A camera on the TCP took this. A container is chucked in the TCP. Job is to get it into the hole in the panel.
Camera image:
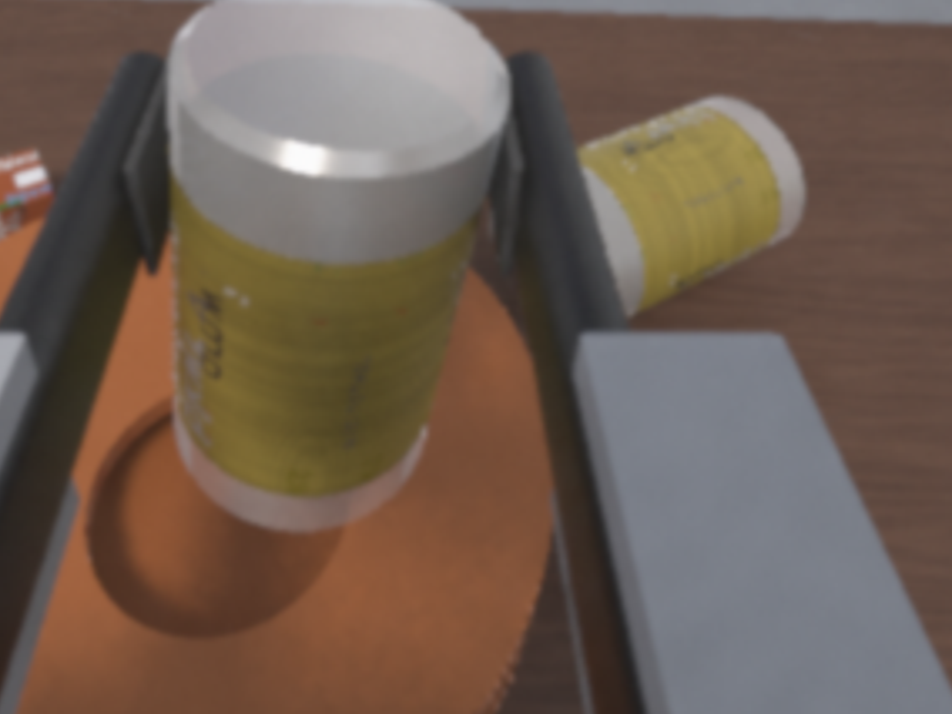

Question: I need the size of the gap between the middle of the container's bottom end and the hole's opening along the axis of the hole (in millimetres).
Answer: 26.2 mm

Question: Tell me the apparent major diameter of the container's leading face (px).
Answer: 227 px

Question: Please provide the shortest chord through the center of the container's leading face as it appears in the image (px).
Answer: 206 px

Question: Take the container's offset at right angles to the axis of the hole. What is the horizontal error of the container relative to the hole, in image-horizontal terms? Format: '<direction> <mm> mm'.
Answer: right 16.0 mm

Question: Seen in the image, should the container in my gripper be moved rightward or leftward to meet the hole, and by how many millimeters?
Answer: Leftward, 16.0 mm

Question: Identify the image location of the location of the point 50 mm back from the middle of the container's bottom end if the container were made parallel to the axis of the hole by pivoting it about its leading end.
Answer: (296,200)

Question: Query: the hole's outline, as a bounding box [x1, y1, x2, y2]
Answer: [85, 379, 349, 637]

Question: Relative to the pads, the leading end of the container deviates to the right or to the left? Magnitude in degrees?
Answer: left, 7°

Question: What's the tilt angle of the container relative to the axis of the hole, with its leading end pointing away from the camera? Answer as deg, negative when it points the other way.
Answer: 1

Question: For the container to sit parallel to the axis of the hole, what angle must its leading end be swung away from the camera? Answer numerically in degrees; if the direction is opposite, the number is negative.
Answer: -1

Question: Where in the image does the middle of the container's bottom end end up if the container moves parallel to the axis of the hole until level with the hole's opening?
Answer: (304,492)

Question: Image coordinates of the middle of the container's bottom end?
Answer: (302,409)

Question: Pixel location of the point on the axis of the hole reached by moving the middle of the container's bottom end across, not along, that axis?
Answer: (210,409)

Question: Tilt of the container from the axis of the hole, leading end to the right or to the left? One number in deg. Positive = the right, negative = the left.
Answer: -5

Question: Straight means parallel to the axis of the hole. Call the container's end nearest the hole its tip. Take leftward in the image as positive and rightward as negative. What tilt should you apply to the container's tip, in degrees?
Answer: -5°

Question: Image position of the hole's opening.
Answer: (220,492)

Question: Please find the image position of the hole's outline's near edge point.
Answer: (225,636)
